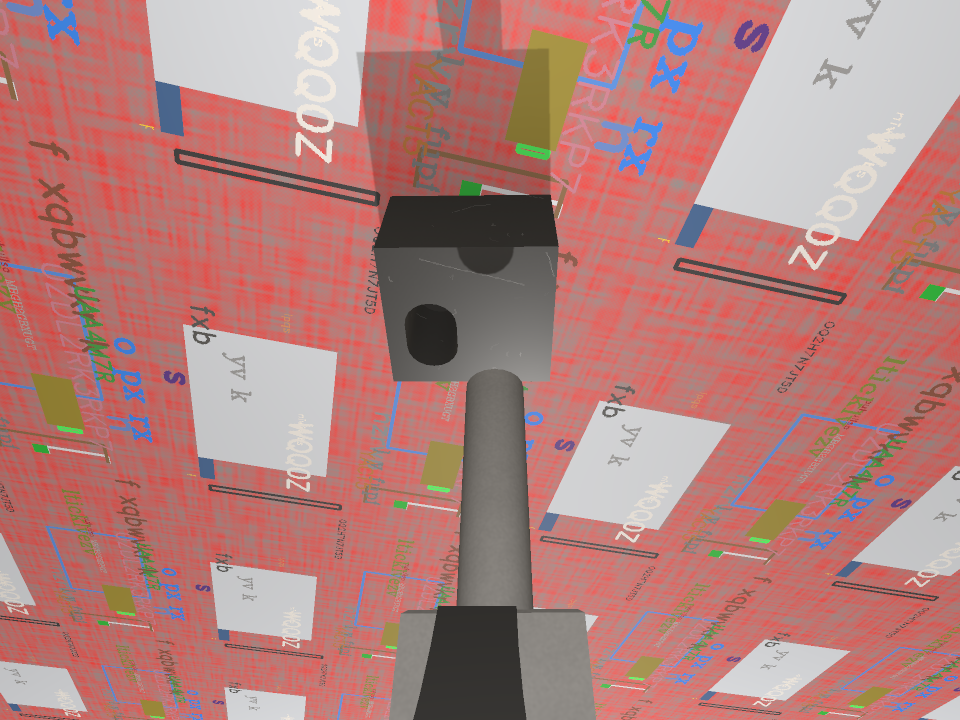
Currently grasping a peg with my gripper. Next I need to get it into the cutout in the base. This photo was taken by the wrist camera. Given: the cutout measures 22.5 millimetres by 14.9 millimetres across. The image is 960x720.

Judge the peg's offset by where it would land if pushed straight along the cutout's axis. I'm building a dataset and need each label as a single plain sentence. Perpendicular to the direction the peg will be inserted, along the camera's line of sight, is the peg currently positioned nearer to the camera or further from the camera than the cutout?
It is positioned nearer to the camera.
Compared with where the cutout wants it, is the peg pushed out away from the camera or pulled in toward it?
Pulled in
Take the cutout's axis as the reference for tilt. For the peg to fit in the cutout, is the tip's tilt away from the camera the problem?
No
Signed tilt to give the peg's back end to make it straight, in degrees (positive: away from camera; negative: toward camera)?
-5.4°
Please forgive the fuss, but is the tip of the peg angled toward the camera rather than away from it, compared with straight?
Yes
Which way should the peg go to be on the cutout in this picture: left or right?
left
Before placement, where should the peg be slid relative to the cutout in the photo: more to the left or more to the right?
It should be slid more to the left.
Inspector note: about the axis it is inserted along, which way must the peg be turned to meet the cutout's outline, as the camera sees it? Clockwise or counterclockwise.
clockwise
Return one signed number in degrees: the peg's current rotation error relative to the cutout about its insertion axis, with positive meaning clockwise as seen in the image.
-1.8
